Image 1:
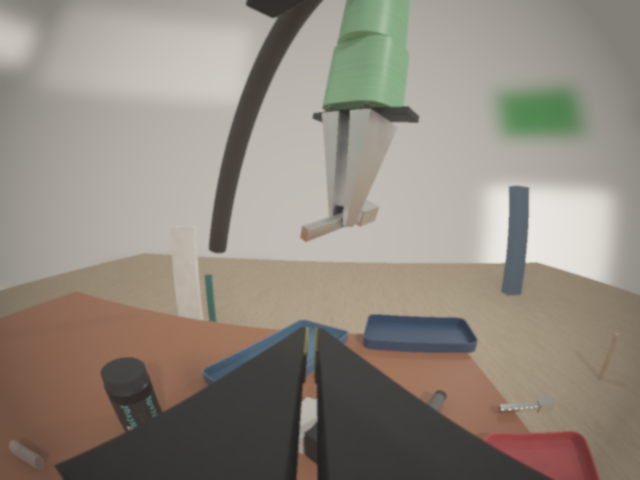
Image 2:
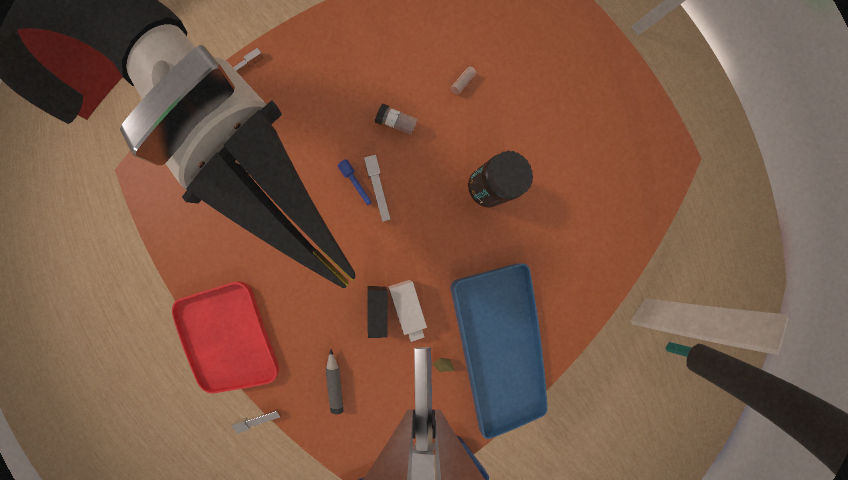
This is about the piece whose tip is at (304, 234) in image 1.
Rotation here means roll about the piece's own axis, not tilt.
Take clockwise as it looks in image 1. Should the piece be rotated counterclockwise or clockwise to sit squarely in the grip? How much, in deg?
16.0° counterclockwise

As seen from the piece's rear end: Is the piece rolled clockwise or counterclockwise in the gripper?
Counterclockwise

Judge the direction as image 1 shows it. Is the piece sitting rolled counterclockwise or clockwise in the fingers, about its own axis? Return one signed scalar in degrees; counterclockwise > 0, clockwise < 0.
-16.0
